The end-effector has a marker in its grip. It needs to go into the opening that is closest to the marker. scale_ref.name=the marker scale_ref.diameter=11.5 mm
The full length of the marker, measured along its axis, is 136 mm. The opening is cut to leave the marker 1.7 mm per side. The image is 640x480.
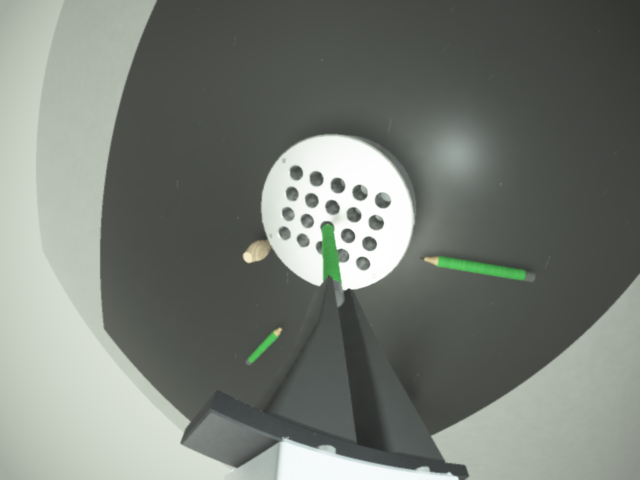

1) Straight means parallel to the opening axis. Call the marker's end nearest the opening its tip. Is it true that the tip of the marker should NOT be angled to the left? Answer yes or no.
yes

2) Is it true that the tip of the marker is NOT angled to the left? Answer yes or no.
no

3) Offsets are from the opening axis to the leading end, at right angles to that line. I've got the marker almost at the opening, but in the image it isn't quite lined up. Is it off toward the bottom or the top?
top

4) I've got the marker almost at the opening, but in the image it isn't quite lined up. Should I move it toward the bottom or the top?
bottom

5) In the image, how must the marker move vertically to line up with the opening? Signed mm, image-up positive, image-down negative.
-5 mm
